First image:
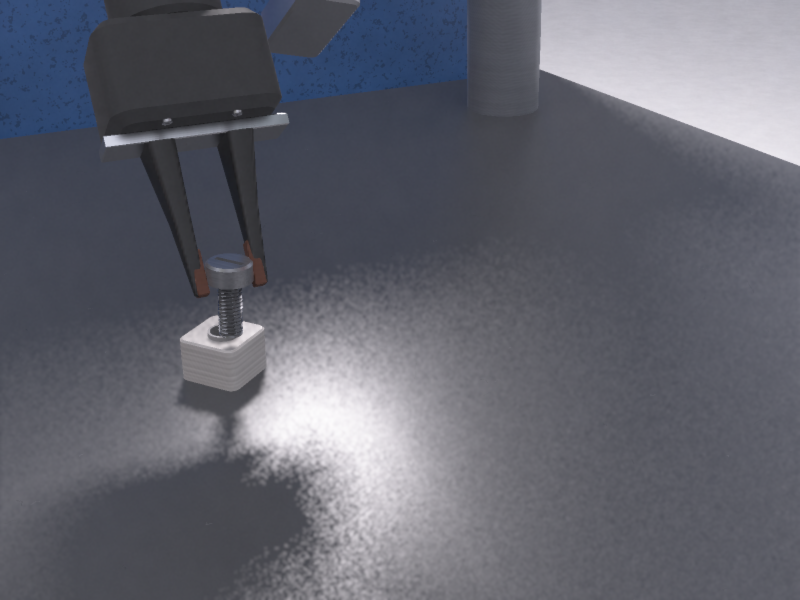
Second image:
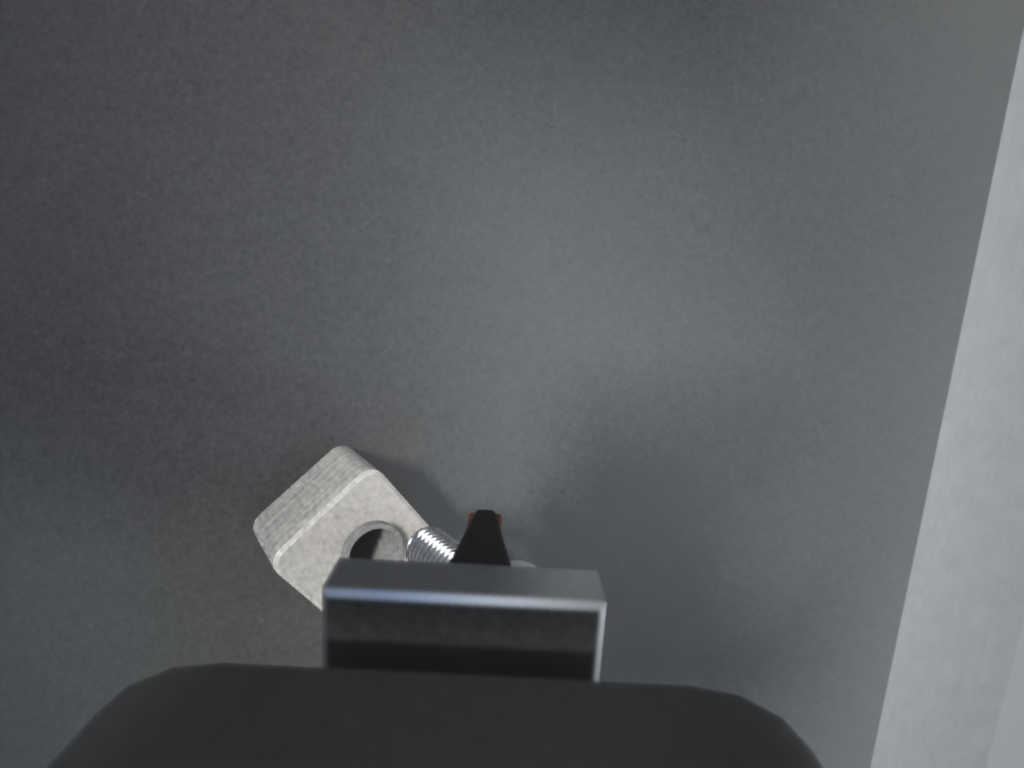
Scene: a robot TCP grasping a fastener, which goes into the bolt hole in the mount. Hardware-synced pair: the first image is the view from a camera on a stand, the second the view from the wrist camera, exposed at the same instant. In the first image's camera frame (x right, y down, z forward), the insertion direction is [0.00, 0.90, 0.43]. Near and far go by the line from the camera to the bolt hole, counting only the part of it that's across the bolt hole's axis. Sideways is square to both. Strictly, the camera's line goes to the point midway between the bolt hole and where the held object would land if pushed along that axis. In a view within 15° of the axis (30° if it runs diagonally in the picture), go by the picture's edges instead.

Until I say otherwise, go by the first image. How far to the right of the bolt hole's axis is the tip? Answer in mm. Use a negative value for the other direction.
3.7
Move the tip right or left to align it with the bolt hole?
Left
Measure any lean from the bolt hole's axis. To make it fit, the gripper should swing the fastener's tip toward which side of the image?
Right
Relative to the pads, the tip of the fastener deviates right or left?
Left
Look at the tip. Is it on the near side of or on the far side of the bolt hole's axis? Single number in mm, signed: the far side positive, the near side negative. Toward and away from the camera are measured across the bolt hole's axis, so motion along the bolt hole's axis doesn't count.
-11.8
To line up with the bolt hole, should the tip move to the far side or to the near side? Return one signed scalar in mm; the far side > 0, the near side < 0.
11.8
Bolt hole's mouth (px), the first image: [223, 330]
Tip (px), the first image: [231, 333]
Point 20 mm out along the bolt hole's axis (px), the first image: [220, 294]
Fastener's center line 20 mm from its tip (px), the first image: [230, 296]
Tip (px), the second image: [425, 547]
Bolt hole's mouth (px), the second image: [374, 553]
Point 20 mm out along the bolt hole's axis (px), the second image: [408, 591]
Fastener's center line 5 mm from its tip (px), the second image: [434, 554]
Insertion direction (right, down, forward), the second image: [-0.56, -0.20, 0.80]
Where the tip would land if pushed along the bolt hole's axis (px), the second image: [419, 541]
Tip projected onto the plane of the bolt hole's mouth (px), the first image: [231, 340]
